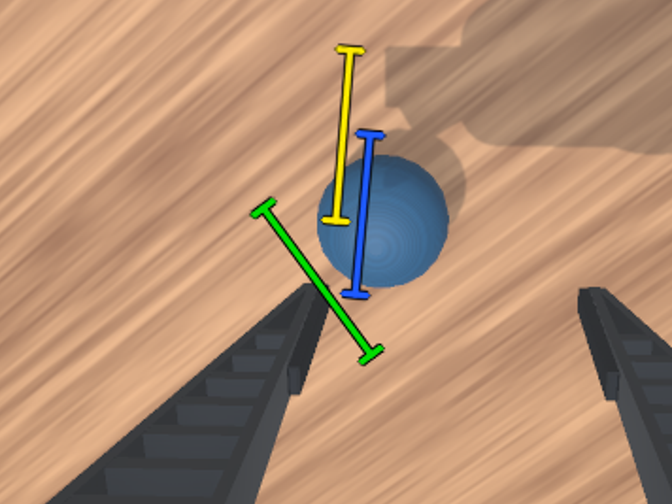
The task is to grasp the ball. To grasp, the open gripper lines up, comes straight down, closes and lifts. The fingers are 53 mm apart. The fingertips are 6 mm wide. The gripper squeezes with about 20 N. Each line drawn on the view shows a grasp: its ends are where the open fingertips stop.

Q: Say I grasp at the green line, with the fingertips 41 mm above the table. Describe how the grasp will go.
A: The fingers miss it, and close on air.
